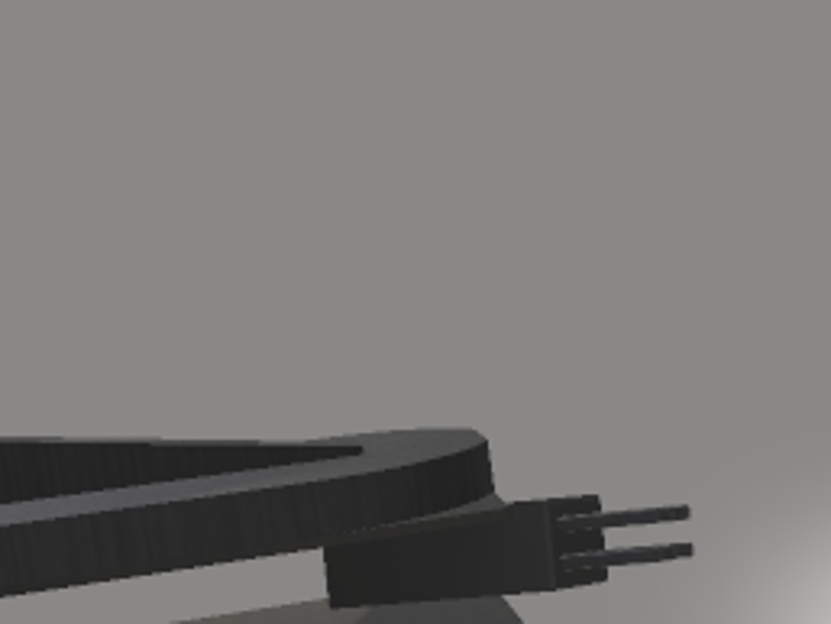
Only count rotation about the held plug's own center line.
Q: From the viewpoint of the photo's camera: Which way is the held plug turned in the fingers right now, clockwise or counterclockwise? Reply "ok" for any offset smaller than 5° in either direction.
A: clockwise

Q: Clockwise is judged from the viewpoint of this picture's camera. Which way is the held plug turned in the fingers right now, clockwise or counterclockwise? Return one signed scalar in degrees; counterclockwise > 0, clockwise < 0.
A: -8

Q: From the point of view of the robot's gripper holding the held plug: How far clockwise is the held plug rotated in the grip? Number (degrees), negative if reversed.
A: -8
